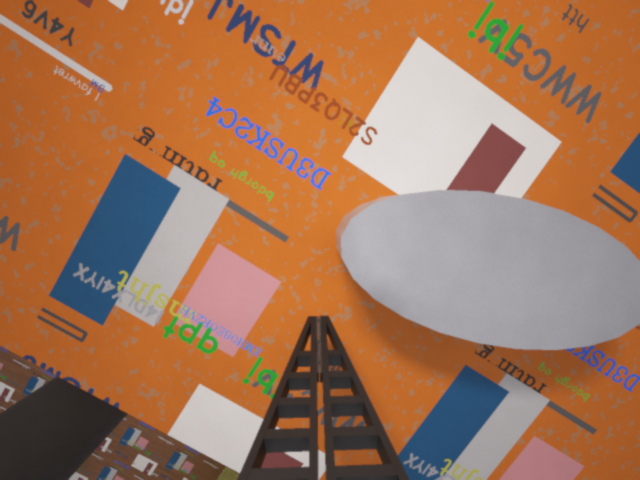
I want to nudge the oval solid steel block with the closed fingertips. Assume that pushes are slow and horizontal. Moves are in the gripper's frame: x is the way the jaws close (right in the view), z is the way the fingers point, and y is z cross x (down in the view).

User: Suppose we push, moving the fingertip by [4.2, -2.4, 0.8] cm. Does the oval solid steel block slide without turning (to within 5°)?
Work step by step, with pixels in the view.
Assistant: The push goes from [318, 320] to [402, 269].
In the view, it goes mostly right.
The center of mass is at [479, 265].
The push's line passes above the center of mass.
Pushing right, above the center of mass, turns it clockwise.
Answer: No.
